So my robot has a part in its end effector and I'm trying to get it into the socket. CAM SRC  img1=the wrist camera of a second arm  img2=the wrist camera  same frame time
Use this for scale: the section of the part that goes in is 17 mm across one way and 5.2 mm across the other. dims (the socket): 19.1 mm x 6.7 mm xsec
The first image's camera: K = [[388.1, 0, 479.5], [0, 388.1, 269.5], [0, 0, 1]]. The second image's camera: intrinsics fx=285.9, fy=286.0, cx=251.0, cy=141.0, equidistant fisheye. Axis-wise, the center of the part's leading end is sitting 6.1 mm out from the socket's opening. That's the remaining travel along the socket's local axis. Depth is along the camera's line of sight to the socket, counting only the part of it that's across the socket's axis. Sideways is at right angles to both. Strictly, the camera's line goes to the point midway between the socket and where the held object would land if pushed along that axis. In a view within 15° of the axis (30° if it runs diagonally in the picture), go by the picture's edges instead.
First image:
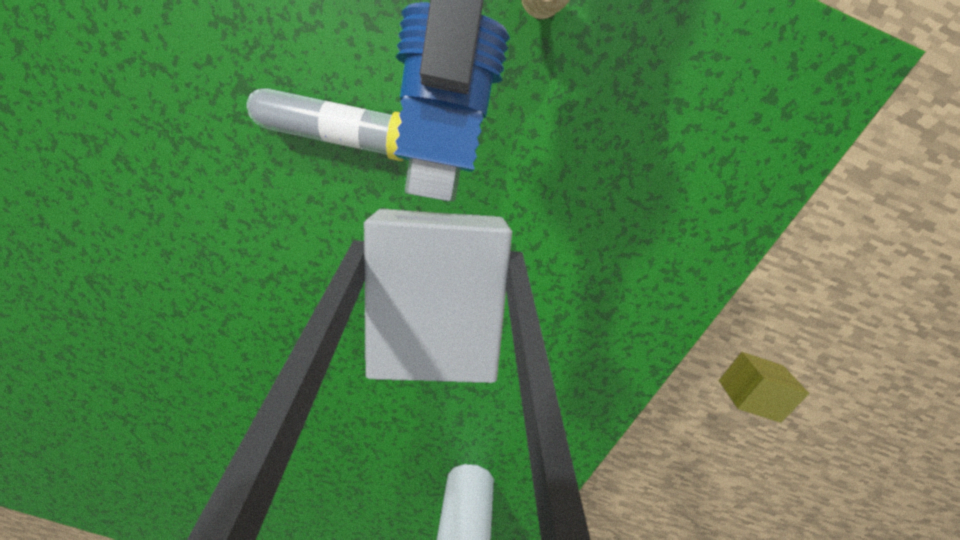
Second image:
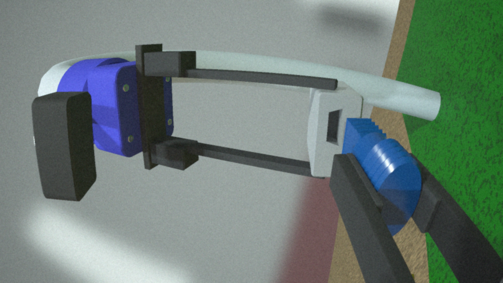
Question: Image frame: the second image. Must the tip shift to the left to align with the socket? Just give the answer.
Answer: yes
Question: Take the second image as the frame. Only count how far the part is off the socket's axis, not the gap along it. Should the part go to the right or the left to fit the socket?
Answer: It should go to the left.
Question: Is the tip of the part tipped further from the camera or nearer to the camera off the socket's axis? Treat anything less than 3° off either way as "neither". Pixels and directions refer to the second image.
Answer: nearer
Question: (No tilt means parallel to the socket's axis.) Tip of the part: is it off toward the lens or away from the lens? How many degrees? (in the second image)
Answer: Toward the lens, 10°
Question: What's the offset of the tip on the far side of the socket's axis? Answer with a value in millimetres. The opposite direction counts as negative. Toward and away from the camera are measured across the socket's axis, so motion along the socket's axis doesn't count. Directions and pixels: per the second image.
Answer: 4.5
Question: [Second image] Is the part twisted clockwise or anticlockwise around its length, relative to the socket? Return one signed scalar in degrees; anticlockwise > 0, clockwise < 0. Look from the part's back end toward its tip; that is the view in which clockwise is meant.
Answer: 0
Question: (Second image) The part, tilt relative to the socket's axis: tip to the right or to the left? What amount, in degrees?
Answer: 3° left
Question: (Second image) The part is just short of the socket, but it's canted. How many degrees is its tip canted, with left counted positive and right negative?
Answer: +3°
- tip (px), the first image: (429, 197)
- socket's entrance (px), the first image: (423, 218)
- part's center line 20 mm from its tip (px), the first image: (439, 134)
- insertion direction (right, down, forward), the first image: [-0.08, 0.95, 0.30]
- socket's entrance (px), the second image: (334, 127)
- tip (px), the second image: (347, 134)
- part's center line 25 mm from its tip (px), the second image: (366, 160)
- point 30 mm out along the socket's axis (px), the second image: (344, 149)
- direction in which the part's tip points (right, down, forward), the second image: [0.00, -0.43, 0.90]
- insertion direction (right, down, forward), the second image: [0.14, -0.33, 0.93]
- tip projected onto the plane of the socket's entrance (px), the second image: (345, 130)
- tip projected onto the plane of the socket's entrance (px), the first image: (429, 215)
